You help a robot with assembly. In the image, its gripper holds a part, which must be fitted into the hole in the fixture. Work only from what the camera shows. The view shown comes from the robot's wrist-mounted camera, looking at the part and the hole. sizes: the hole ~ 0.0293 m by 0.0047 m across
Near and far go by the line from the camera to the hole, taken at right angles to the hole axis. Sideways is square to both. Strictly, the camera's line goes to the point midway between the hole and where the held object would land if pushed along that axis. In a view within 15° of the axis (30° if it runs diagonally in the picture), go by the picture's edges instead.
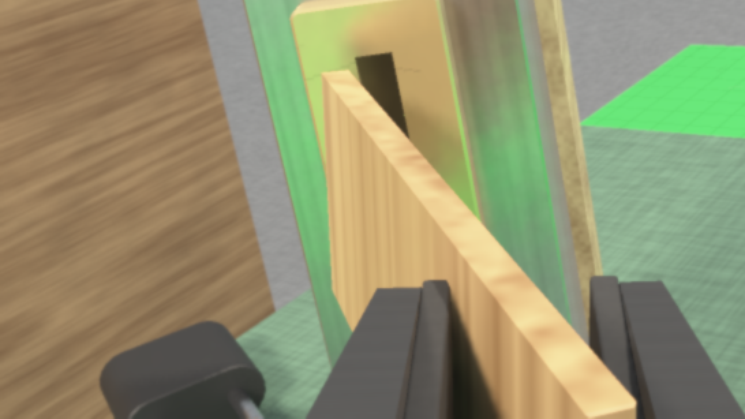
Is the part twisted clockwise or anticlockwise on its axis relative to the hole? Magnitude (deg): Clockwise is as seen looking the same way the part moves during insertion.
Clockwise, 9°
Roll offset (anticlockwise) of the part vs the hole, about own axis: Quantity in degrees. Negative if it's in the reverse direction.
-9
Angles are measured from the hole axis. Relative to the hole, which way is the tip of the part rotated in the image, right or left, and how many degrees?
Left, 18 degrees
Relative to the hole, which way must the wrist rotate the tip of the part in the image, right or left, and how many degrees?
Right, 18 degrees
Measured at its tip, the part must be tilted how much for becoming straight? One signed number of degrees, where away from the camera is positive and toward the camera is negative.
-11°
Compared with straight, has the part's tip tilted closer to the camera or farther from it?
Farther from the camera.
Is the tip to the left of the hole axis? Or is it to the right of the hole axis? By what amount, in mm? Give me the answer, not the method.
Left, 5.5 mm
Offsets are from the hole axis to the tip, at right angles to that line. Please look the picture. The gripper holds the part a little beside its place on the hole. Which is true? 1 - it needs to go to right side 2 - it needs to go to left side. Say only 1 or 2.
1
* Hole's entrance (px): [395, 162]
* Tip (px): [339, 181]
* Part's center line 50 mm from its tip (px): [455, 369]
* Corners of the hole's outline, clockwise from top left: [354, 57], [391, 51], [434, 261], [398, 266]
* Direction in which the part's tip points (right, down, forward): [-0.42, -0.22, 0.88]
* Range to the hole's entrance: 15.4 cm
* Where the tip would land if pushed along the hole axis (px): [351, 156]
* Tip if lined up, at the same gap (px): [386, 187]
